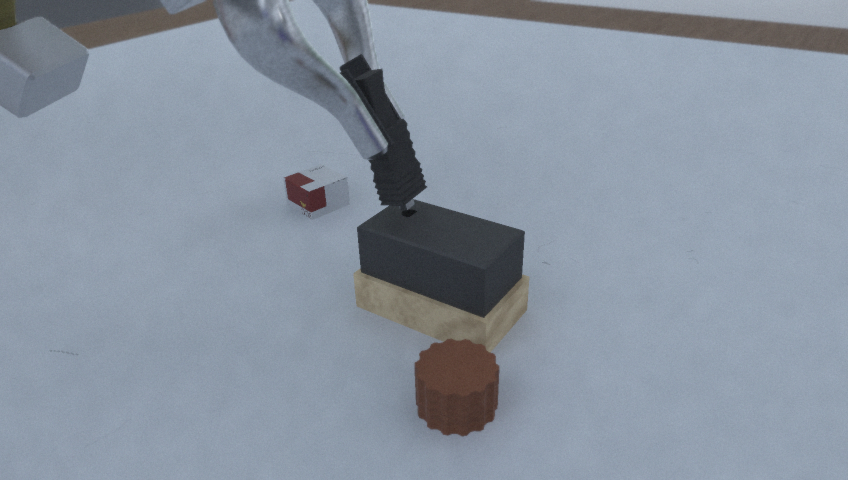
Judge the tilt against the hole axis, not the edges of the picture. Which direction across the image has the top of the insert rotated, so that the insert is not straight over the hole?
Left
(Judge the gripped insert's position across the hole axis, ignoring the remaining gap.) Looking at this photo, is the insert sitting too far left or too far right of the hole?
It's sitting too far left.
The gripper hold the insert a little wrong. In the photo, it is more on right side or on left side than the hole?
Left side
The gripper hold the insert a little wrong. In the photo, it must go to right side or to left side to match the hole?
Right side
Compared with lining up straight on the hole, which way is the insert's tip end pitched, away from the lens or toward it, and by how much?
Toward the lens, 5°
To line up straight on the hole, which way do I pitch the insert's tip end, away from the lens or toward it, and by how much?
Away from the lens, 5°
